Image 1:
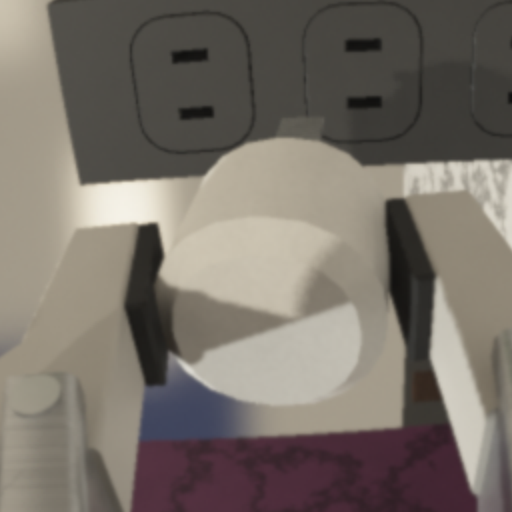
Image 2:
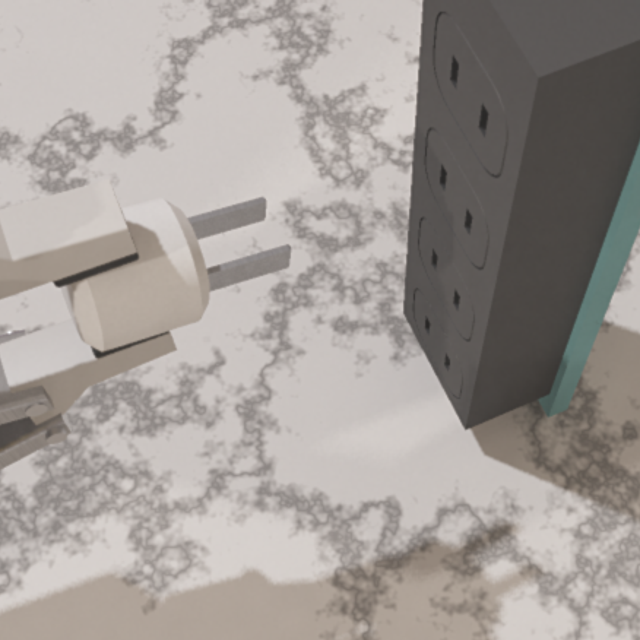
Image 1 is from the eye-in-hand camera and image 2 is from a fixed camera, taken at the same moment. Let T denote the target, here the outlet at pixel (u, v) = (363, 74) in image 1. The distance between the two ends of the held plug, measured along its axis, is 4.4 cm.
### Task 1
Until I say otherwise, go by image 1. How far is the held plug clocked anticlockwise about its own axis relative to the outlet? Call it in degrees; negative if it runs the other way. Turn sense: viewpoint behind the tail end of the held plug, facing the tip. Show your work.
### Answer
Across its tip, its midline runs from (286, 159) to (326, 158)
Matched to the outlet, that would run from (286, 159) to (326, 159)
So it's rolled about 1° anticlockwise
=> 1

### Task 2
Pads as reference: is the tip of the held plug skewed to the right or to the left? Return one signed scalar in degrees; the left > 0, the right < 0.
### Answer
-10

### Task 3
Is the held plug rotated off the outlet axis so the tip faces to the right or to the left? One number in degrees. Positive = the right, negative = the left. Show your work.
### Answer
Tip at (306, 159)
30 mm back along its center line: (282, 262)
If it were straight, that would be at (320, 263)
The difference has a component of 36.6 px to the left
At about 8.38 px/mm, that's 36.6 / 8.38 = 4.4 mm
Its tail end leans asin(4.4 / 30) = 8° that way, so its tip points to the right
=> 8

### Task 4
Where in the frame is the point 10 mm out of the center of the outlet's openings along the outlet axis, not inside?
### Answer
(370, 89)

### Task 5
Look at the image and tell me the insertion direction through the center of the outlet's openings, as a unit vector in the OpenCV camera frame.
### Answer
[-0.01, -0.53, 0.85]

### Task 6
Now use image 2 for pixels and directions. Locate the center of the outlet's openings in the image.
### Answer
(455, 199)

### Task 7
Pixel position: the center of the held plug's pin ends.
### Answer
(277, 231)

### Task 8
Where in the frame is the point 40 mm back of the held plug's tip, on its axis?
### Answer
(88, 287)

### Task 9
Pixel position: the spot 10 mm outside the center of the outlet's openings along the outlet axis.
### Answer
(415, 215)

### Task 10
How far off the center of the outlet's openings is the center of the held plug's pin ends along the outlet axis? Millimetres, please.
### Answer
42.0 mm

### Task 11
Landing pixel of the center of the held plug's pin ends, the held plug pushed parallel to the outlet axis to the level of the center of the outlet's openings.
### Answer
(461, 161)

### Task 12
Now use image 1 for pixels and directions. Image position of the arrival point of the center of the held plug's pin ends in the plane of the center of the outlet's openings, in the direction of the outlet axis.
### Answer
(294, 77)

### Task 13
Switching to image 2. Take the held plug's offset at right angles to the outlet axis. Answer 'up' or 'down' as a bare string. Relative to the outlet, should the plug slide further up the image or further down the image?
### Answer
down

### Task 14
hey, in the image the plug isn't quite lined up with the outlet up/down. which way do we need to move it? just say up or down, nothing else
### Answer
down
